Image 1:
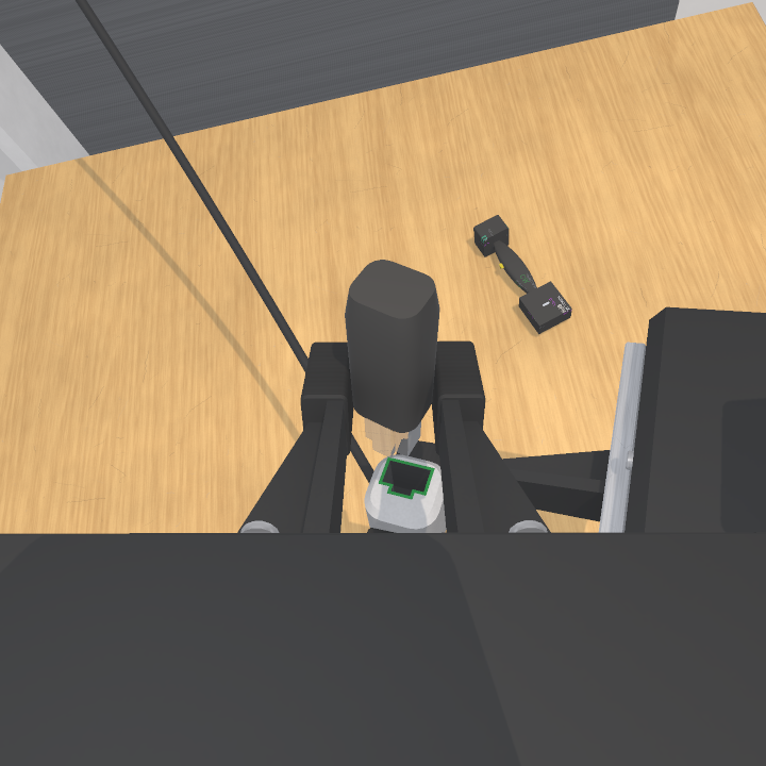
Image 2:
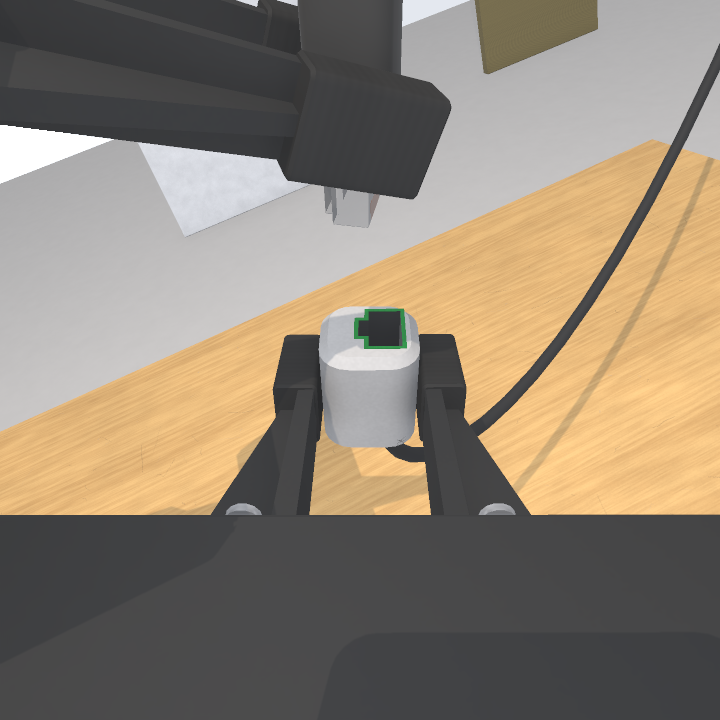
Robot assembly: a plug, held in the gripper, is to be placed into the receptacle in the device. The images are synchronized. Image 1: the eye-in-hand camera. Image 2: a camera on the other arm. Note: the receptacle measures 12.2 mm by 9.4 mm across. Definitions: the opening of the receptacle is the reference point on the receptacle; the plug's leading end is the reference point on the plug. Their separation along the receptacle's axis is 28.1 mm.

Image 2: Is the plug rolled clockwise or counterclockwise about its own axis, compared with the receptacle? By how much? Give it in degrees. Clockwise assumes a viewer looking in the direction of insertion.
Clockwise, 11°
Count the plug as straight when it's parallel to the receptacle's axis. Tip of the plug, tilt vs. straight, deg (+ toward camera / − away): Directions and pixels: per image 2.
-4°
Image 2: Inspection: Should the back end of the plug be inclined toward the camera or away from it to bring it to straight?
The back end should be inclined 4° away from the camera.
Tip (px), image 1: (393, 437)
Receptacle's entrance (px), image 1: (406, 475)
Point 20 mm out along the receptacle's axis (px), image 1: (402, 437)
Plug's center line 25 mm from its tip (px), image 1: (392, 375)
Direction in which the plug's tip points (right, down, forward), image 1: [0.02, 0.59, 0.80]
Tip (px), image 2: (357, 209)
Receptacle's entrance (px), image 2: (384, 328)
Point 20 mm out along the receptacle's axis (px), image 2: (386, 247)
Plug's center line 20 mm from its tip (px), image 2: (354, 102)
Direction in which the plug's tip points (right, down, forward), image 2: [0.02, 0.70, 0.71]
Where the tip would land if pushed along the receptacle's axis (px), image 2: (359, 327)
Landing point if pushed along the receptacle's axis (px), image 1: (400, 492)
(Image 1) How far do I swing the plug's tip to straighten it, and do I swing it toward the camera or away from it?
2°, toward the camera
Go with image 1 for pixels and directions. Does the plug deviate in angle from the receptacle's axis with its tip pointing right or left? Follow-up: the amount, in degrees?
Left, 4°
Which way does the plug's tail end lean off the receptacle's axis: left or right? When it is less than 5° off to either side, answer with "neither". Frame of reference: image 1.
neither
